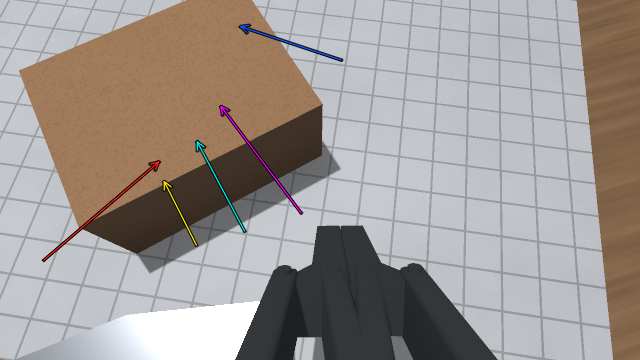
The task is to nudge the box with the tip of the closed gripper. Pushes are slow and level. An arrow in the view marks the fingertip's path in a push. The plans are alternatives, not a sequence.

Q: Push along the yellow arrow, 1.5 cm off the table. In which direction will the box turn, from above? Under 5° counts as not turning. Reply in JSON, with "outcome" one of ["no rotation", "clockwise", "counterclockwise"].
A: {"outcome": "clockwise"}

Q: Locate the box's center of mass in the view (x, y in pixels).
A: (186, 117)

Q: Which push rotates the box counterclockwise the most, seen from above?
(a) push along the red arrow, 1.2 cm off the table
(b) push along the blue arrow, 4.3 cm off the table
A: (b)
